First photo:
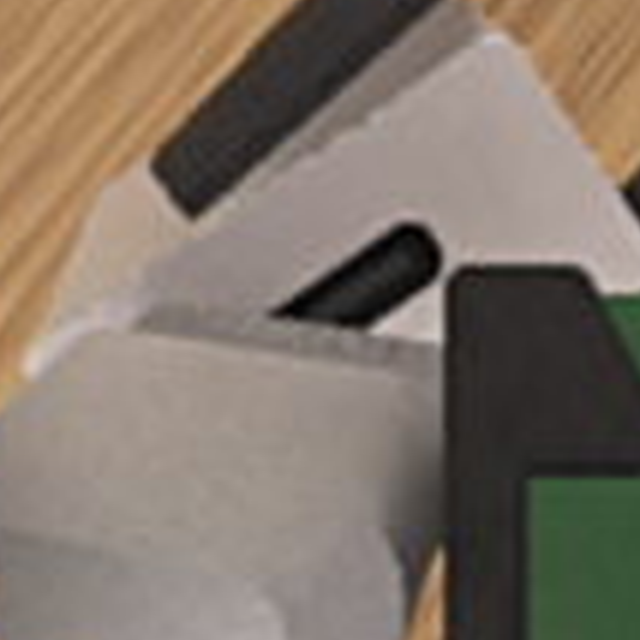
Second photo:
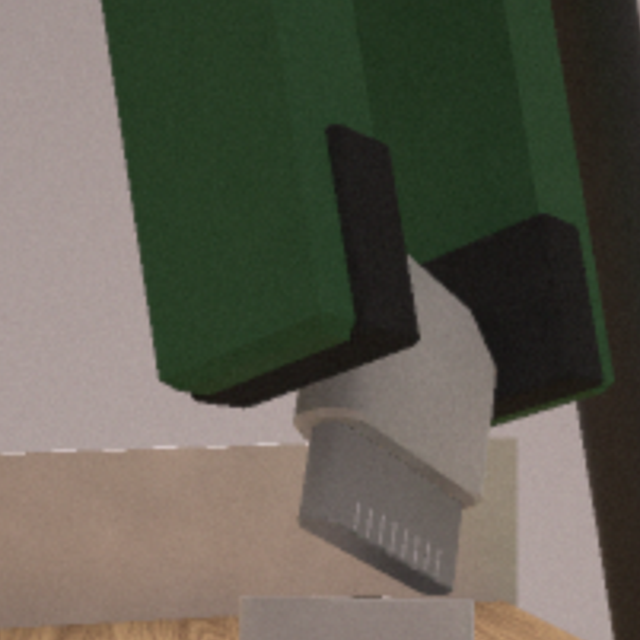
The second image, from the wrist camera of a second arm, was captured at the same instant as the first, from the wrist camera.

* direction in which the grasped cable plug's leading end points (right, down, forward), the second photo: [-0.13, 0.96, -0.26]
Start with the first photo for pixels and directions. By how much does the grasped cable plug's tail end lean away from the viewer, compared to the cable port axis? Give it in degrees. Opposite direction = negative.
+4
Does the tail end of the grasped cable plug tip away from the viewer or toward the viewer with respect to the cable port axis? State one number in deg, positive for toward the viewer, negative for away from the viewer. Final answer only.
-4
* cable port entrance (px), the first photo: (298, 335)
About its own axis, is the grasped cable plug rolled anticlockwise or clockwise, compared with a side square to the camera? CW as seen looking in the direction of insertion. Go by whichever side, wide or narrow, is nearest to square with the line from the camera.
anticlockwise
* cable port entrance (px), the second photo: (380, 597)
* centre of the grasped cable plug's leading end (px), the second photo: (379, 560)
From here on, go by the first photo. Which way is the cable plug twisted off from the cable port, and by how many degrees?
Clockwise, 35°
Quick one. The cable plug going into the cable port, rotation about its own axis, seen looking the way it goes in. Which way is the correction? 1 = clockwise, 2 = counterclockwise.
2
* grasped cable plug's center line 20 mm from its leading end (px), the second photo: (399, 405)
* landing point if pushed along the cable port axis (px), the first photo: (299, 336)
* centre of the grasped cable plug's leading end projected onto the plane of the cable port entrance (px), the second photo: (379, 597)
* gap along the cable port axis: 4.4 mm
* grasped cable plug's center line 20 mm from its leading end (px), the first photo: (213, 477)
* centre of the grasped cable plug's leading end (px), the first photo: (300, 354)
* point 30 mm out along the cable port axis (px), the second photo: (382, 338)
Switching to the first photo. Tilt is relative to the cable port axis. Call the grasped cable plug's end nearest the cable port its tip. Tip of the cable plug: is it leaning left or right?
Right.
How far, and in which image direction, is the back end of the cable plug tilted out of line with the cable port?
18° to the left
